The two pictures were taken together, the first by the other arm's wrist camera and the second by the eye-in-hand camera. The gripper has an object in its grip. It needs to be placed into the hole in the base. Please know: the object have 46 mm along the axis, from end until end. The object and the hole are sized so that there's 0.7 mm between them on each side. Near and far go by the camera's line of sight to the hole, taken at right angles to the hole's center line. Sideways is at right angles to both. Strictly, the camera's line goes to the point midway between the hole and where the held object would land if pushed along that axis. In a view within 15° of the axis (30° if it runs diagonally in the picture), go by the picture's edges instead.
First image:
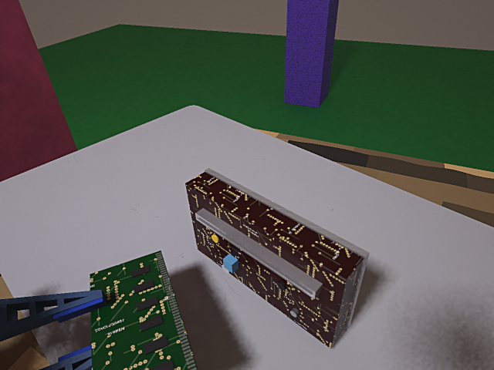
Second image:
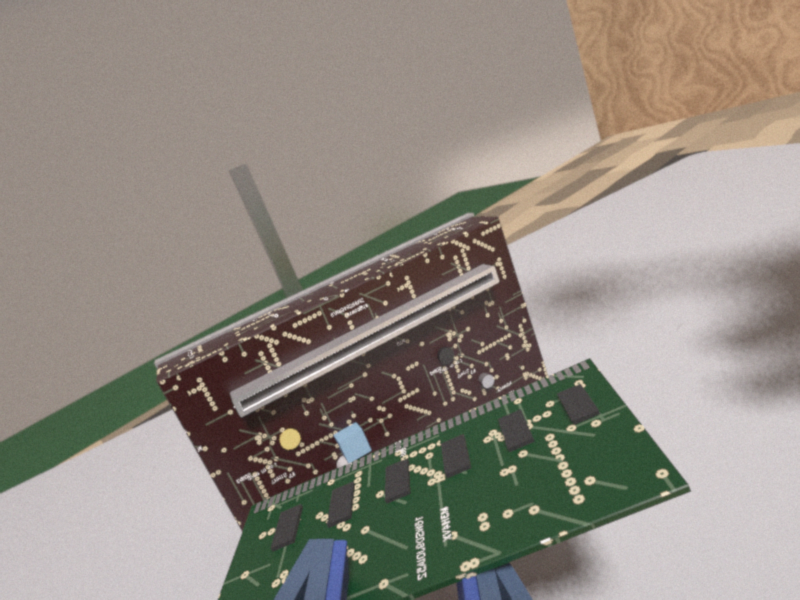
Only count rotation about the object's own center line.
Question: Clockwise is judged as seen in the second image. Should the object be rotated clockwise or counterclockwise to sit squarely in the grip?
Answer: clockwise
